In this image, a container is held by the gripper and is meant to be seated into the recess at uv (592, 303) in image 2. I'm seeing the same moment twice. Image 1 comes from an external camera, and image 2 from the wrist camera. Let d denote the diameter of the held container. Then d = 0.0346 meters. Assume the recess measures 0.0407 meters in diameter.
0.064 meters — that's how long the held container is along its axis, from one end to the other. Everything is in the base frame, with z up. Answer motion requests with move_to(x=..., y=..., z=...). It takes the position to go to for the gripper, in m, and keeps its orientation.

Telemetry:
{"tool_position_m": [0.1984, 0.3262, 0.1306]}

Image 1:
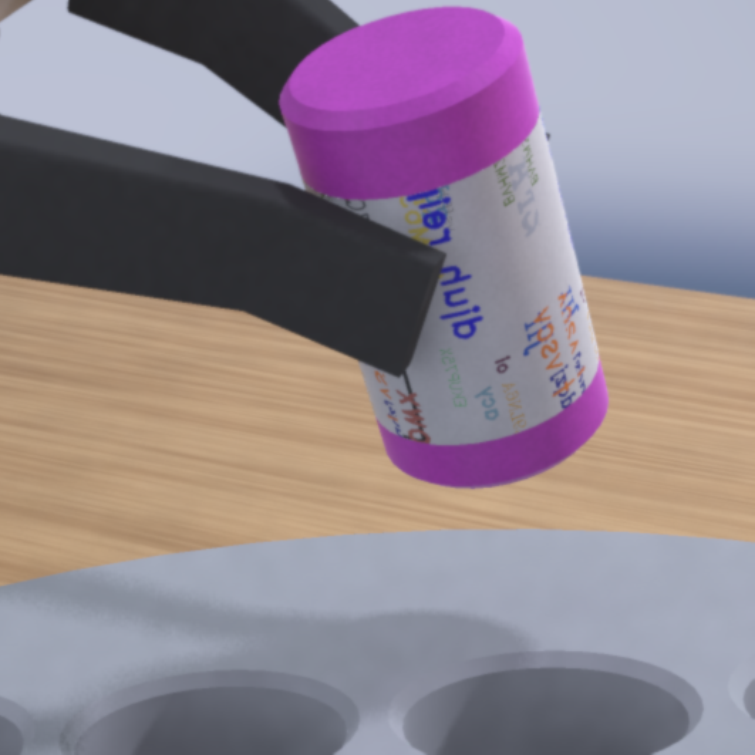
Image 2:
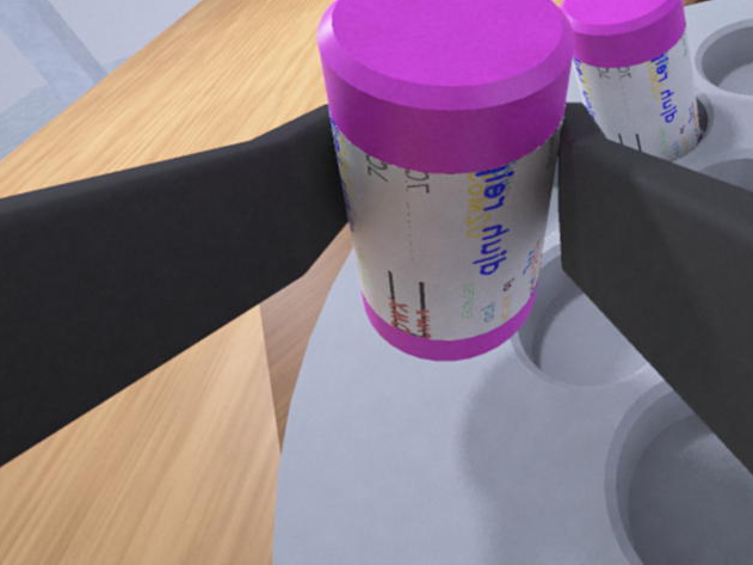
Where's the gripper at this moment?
[0.1984, 0.3262, 0.1306]
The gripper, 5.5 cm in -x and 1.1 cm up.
move_to(x=0.1434, y=0.3262, z=0.1416)
